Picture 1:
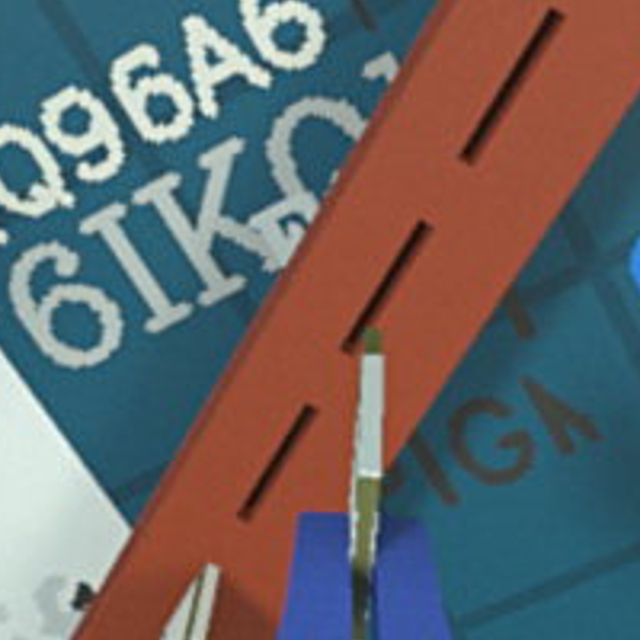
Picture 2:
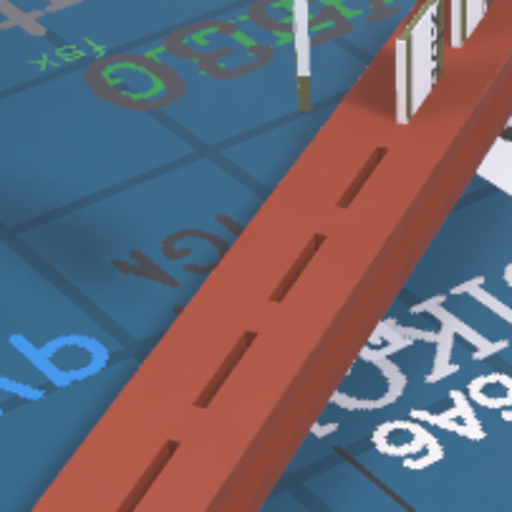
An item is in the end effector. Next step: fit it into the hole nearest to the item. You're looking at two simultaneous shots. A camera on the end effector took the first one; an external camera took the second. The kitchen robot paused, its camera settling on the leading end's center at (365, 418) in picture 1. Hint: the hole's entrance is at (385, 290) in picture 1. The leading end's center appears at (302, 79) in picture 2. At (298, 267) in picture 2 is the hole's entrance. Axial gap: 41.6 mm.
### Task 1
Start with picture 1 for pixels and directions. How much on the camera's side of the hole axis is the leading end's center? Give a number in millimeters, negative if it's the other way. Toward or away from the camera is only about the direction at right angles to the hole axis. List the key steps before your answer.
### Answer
Picture 1: leading end at (365, 418), hole at (385, 290)
Picture 2: leading end at (302, 79), hole at (298, 267)
Let g be the gap along the axis, d the offset away from picture 1's camera, and s the offset to the right in picture 1
s ≈ -2.3 mm
In picture 1 it looks 15.3 mm out along the axis: 0.39 g + 0.92 d + 0.01 s = 15.3
In picture 2 it looks 34.0 mm out along the axis: 0.83 g + 0.56 d - 0.04 s = 34.0
Solving: g = 41.5 mm, d = -0.9 mm
Answer: 0.9

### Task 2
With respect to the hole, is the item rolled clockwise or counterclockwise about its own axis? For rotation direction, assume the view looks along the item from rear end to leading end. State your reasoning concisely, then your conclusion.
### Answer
Across its leading end, its midline runs from (356, 417) to (374, 419)
Matched to the hole, that would run from (357, 414) to (373, 422)
So it's rolled about 25° counterclockwise
Answer: Counterclockwise

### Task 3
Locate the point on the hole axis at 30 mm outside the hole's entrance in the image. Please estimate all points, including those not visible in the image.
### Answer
(384, 381)

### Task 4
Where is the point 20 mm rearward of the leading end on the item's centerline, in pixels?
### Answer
(362, 511)

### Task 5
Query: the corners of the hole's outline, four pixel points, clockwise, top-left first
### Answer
(419, 218), (435, 227), (353, 358), (337, 350)

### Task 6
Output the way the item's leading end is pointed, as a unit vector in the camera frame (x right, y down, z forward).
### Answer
[0.06, -0.39, 0.92]

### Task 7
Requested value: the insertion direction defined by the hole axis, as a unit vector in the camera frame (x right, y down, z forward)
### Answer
[0.06, -0.39, 0.92]

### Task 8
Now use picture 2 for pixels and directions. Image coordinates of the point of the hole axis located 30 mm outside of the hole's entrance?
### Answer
(292, 133)

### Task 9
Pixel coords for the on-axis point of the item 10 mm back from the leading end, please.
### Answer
(300, 29)

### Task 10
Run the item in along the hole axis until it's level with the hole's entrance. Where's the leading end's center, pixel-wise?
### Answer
(309, 269)

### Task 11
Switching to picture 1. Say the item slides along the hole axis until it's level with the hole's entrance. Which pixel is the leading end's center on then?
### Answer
(370, 283)
